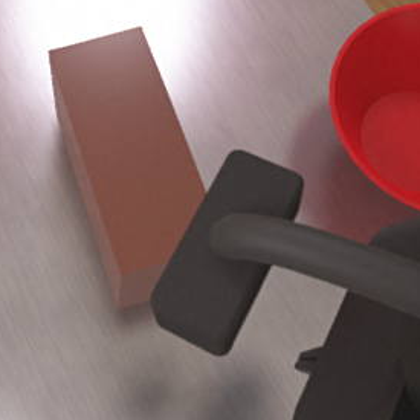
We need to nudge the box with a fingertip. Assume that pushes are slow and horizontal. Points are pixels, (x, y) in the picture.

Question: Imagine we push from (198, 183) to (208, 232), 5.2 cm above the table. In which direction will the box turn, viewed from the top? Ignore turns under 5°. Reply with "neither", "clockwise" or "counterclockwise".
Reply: neither
